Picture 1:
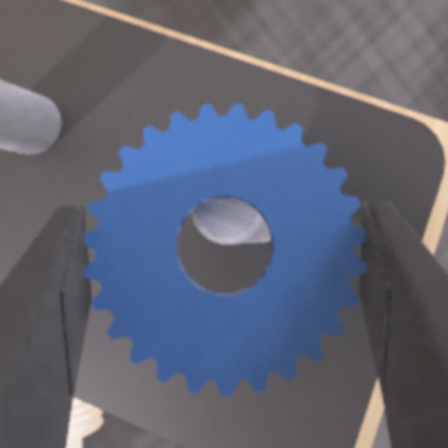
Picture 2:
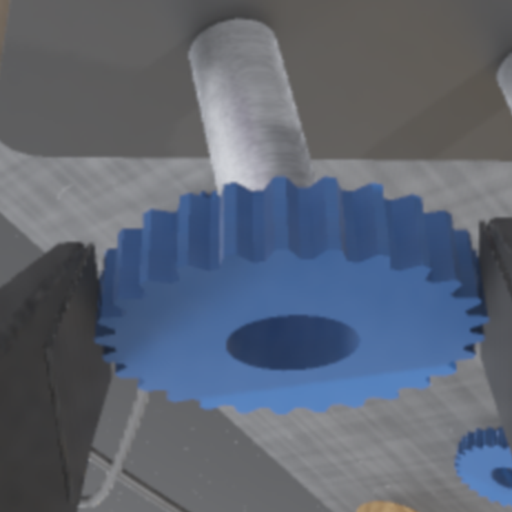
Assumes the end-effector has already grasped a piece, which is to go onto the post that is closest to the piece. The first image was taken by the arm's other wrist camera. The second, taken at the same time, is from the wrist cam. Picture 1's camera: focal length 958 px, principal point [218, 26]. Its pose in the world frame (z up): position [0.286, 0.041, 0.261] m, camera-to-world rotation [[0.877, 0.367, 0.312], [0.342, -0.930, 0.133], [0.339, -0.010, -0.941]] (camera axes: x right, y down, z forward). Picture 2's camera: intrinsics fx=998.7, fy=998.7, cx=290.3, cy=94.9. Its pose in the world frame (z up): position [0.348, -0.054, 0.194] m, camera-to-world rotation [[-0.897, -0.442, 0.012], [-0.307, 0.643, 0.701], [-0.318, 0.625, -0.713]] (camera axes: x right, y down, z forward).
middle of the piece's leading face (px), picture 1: [224, 245]
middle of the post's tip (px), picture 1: [226, 204]
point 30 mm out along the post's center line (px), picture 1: [180, 196]
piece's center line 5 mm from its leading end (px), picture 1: [224, 245]
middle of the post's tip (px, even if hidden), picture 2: [288, 269]
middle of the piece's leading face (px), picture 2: [290, 277]
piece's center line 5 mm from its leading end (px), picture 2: [291, 322]
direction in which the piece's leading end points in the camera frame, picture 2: [-0.04, -0.79, 0.61]
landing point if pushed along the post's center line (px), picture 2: [281, 244]
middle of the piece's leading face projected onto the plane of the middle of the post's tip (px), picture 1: [229, 244]
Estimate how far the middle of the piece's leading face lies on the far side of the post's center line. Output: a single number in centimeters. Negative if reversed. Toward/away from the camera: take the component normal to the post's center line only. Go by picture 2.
-0.59
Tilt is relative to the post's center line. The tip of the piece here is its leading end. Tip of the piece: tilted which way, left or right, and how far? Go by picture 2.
11° to the right
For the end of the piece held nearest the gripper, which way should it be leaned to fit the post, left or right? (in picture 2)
right
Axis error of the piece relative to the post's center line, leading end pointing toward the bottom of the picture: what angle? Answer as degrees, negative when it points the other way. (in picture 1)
0
